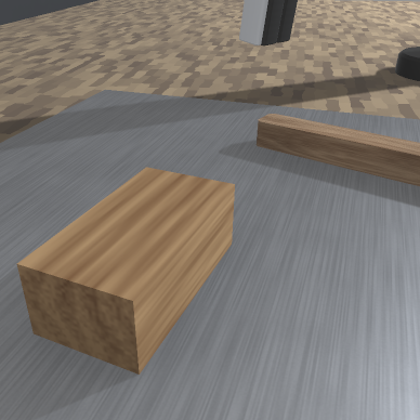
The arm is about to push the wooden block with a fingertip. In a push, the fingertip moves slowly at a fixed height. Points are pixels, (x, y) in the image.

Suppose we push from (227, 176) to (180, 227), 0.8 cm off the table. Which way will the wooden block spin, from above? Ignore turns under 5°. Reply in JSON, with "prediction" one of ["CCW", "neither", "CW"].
{"prediction": "neither"}
